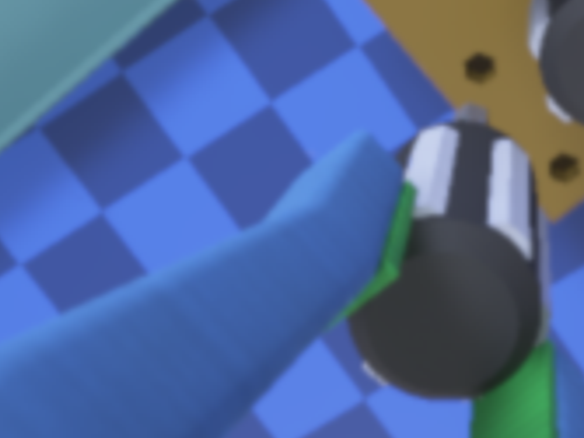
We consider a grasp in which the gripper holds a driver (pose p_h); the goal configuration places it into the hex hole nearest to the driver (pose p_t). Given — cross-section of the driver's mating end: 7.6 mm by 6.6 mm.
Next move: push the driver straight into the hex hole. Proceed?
Yes. It's lined up and straight, so slide it straight in.
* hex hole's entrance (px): [480, 68]
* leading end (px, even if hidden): [472, 119]
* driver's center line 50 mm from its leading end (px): [458, 212]
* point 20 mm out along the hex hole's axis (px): [476, 91]
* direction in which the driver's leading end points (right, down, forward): [0.00, -0.21, 0.98]
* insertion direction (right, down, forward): [0.00, -0.21, 0.98]
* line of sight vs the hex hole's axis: 14°
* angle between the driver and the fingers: 0°

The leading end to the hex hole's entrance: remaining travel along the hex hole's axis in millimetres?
Unclear from nearly end-on: about 31 to 59 mm. A side view would help.
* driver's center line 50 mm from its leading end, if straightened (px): [457, 212]
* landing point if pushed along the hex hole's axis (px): [480, 68]
